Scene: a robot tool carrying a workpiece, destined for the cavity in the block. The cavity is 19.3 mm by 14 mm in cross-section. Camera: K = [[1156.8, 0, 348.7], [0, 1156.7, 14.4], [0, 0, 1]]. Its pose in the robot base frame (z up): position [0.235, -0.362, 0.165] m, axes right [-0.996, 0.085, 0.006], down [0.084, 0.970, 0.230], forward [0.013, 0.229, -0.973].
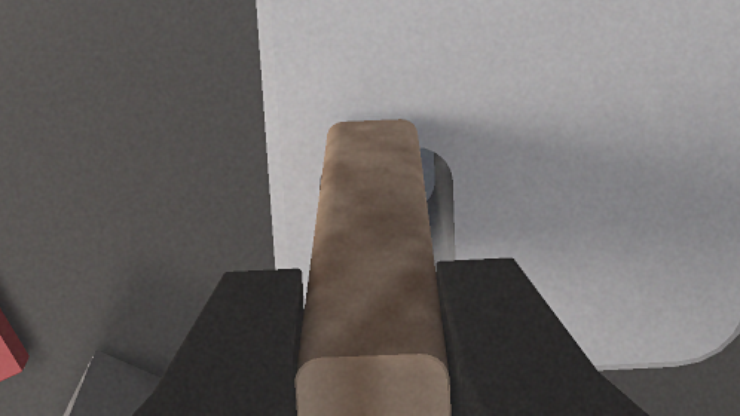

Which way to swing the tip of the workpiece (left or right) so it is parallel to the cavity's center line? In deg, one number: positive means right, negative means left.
-1

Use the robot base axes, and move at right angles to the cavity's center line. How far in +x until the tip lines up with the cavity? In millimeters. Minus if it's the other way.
-1.0

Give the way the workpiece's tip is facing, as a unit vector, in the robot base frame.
[-0.02, 0.04, -1.00]

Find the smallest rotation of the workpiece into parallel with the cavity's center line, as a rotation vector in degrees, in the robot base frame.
[-2, -1, 0]

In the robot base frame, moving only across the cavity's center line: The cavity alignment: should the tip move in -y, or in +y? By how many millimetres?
6.0 mm +y

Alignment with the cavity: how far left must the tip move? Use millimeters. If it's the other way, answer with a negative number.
-1.0

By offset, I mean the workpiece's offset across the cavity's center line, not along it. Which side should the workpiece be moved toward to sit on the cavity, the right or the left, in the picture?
right

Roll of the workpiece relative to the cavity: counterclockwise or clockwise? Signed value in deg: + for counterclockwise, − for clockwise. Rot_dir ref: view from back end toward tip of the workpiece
0

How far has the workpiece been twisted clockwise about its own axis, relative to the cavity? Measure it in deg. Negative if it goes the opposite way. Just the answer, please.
0

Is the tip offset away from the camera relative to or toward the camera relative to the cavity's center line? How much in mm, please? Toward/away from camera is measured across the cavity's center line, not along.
6.0 mm toward

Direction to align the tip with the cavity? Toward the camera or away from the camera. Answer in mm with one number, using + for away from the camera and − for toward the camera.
6.0

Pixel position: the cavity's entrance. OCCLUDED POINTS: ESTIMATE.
(388, 235)

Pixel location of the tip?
(374, 188)

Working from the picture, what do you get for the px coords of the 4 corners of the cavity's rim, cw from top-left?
(317, 152), (451, 145), (457, 315), (327, 321)

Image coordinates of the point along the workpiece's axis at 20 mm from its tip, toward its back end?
(375, 267)

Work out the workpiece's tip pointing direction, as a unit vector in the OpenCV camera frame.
[0.02, -0.19, 0.98]

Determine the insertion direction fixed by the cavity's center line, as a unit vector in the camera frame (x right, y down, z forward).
[-0.01, -0.23, 0.97]

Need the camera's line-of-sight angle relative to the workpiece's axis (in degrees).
20

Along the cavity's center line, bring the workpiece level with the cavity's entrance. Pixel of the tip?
(374, 183)

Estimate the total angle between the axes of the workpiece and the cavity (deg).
3
